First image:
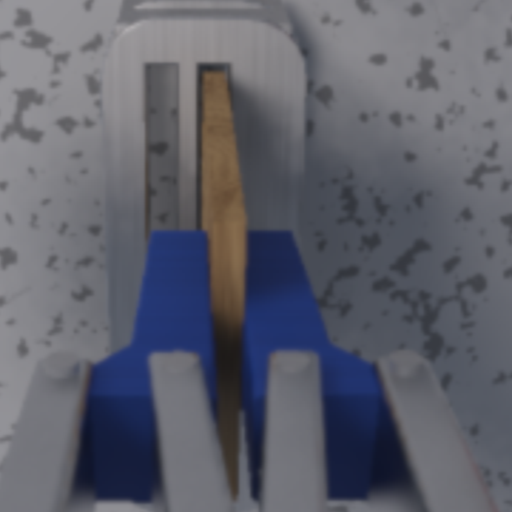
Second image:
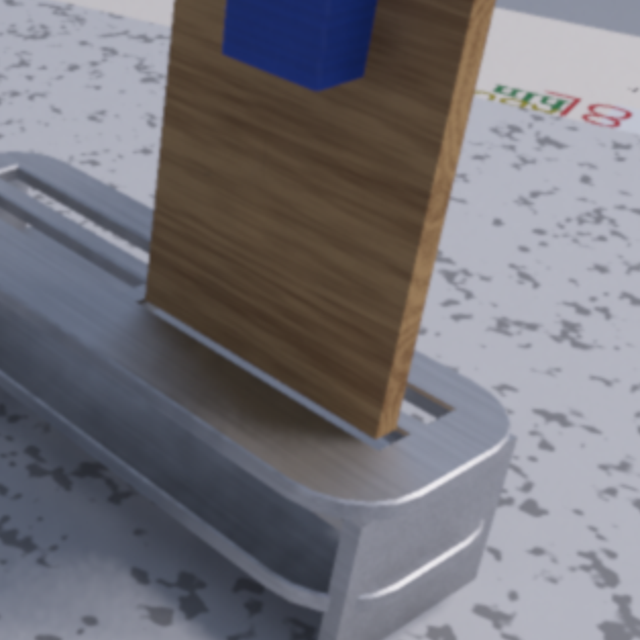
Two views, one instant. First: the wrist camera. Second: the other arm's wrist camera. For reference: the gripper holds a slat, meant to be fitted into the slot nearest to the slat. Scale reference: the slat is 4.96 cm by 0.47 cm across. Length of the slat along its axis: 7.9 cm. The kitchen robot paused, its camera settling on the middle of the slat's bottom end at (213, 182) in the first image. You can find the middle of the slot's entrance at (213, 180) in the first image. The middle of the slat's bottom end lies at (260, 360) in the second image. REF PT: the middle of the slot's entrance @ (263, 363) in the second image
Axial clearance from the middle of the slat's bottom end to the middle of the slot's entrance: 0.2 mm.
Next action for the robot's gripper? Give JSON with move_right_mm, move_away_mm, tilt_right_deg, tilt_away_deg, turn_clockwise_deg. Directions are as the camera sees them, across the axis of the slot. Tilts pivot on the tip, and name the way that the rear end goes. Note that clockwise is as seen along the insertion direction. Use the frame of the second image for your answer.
{"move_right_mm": 0.4, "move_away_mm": -0.3, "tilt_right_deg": 0, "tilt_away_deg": 0, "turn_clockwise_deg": 0}
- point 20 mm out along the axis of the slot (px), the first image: (215, 216)
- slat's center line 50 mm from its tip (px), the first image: (220, 287)
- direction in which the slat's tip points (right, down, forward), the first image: [0.00, -0.40, 0.92]
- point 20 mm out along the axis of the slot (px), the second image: (280, 252)
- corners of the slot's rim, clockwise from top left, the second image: (139, 302), (166, 291), (406, 433), (378, 448)
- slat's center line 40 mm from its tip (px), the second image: (298, 126)
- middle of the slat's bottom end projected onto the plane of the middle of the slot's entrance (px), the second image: (260, 361)
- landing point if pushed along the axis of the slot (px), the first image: (213, 182)
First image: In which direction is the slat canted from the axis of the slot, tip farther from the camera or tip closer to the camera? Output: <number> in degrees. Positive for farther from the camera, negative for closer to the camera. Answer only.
0.0
